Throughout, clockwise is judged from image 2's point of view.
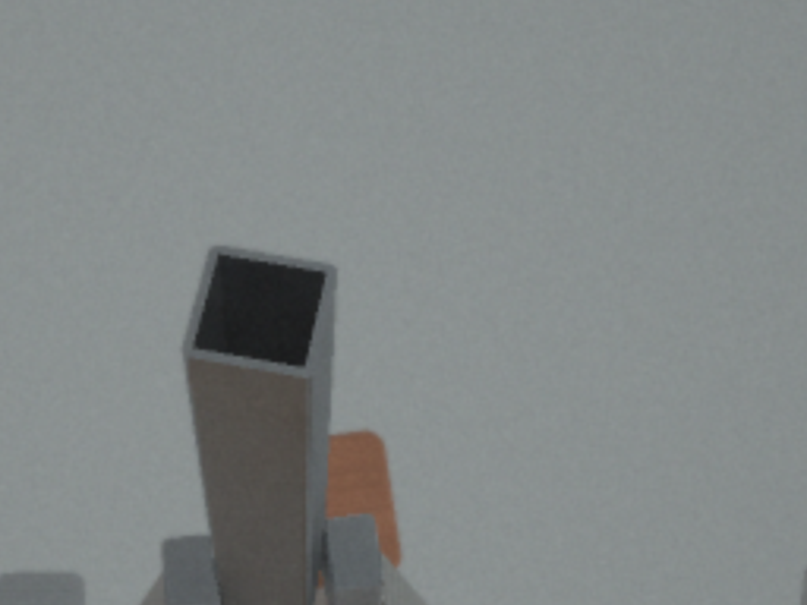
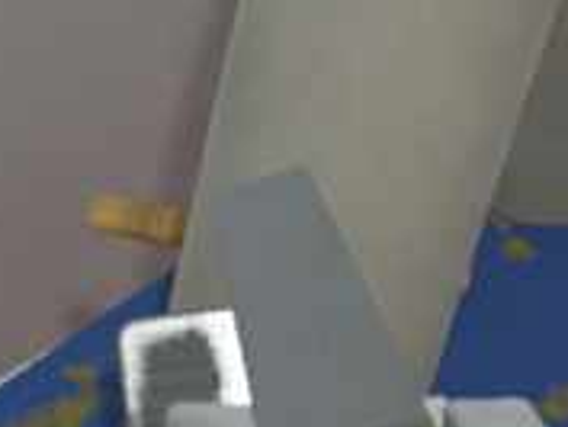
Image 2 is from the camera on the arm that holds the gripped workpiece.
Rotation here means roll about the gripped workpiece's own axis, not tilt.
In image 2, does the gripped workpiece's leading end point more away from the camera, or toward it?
away

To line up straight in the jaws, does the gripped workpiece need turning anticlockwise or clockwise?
clockwise
